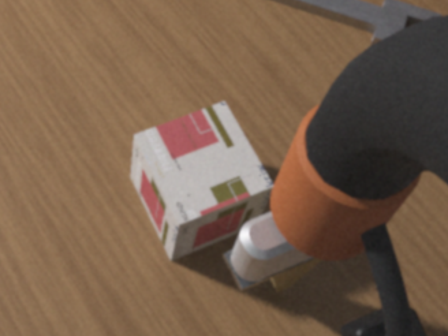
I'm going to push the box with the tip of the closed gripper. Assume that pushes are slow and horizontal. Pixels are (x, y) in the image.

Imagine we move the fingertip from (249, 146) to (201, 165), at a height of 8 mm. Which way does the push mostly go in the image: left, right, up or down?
left

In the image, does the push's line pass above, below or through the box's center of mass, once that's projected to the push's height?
Above it

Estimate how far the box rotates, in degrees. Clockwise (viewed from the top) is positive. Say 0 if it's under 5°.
-25
